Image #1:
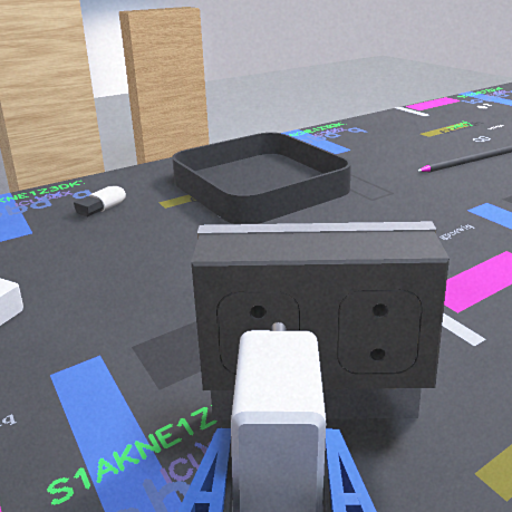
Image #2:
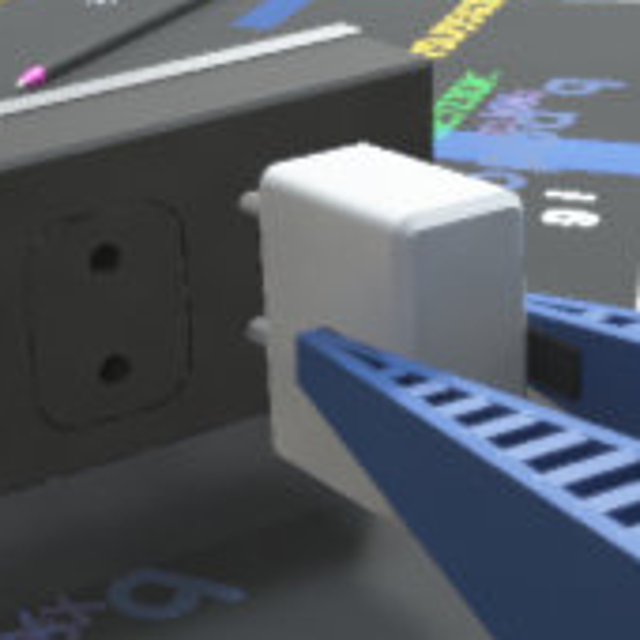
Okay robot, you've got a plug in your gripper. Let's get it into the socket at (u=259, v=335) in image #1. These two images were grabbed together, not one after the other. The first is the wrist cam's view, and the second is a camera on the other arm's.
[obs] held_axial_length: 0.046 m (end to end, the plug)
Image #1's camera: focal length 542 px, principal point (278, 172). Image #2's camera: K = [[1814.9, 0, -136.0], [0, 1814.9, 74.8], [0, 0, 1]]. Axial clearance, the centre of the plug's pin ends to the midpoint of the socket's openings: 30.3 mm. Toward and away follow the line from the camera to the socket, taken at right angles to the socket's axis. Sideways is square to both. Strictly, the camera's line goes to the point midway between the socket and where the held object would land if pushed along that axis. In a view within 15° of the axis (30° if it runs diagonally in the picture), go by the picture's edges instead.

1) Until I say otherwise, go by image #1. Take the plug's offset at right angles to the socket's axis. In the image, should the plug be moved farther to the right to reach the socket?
No
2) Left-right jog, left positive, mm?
6 mm
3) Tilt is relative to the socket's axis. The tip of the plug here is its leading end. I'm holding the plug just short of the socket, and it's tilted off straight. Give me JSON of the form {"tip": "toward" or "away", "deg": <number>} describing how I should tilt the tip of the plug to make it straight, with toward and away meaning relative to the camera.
{"tip": "toward", "deg": 3}
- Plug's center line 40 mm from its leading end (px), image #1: (277, 472)
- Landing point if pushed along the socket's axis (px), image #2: (143, 210)
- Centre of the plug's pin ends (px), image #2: (252, 269)
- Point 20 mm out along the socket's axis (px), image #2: (177, 360)
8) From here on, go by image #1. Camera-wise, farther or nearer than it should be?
Nearer
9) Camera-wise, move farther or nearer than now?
Farther
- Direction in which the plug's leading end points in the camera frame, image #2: [-0.38, -0.16, 0.91]
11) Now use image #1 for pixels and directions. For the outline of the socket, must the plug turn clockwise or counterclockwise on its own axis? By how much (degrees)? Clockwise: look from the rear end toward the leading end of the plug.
Counterclockwise, 2°
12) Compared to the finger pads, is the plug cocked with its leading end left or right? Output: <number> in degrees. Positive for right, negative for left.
0
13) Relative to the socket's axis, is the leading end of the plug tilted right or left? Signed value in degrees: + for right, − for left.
0
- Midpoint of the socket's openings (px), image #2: (110, 316)
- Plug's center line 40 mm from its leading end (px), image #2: (439, 354)
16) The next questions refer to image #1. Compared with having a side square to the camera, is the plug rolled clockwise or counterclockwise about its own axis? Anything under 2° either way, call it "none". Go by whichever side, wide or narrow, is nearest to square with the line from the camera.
none
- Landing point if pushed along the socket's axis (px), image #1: (278, 295)
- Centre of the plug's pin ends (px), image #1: (278, 356)
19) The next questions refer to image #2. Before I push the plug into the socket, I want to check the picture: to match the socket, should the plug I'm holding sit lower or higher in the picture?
lower
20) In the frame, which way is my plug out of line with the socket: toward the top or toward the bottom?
top
